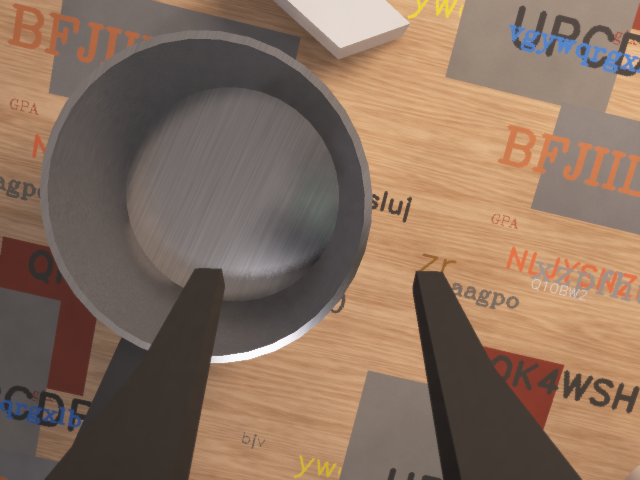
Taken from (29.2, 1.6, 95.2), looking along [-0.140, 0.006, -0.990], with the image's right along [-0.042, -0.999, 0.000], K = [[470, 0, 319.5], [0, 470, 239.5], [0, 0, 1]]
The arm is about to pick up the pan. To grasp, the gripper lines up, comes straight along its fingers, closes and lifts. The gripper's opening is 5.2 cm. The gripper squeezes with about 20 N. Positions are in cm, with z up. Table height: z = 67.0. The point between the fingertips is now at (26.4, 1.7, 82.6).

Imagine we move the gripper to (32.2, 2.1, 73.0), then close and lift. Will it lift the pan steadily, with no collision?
No.

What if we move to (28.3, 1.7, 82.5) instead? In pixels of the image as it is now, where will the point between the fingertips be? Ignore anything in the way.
(315, 209)

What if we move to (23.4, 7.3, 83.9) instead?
(104, 413)

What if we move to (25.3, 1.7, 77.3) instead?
(320, 275)

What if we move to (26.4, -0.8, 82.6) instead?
(411, 273)
